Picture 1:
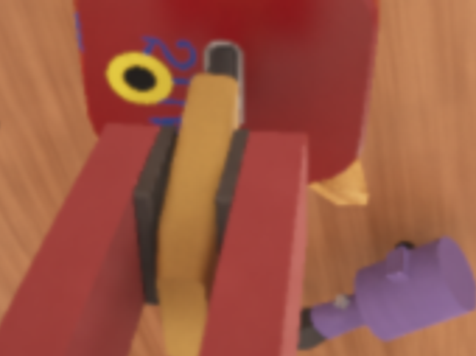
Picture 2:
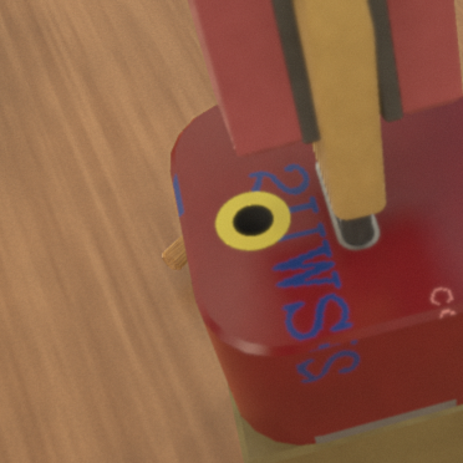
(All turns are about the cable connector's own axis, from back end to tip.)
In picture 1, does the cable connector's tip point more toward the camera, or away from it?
away
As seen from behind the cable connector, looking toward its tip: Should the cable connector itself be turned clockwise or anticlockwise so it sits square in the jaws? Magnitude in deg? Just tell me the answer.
3.5° anticlockwise
